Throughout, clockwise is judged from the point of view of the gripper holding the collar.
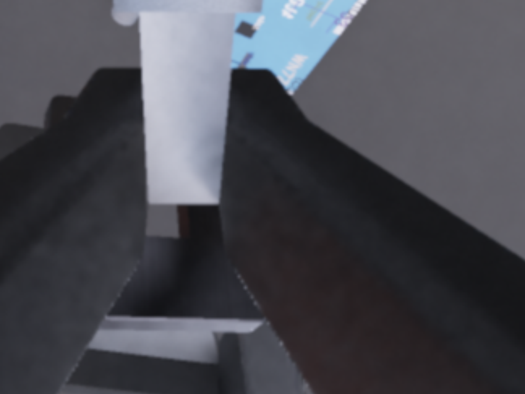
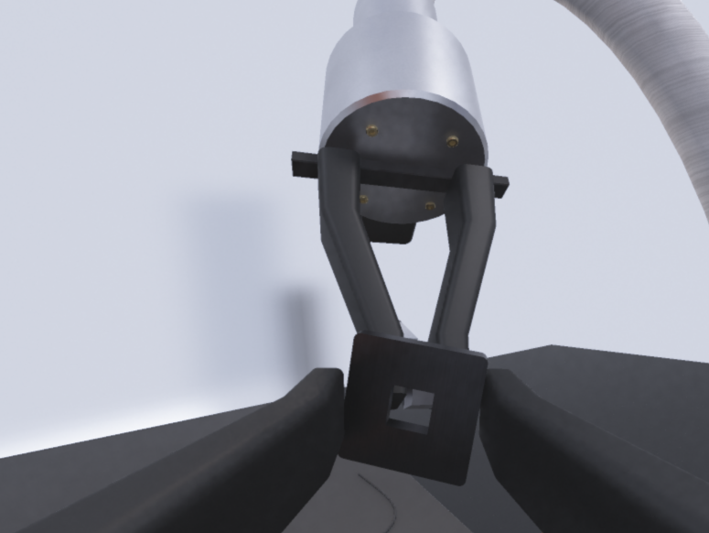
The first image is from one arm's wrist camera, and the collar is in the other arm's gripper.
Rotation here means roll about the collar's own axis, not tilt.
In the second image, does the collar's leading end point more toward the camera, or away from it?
away
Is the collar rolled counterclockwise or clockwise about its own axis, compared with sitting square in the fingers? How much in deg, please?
9 deg clockwise
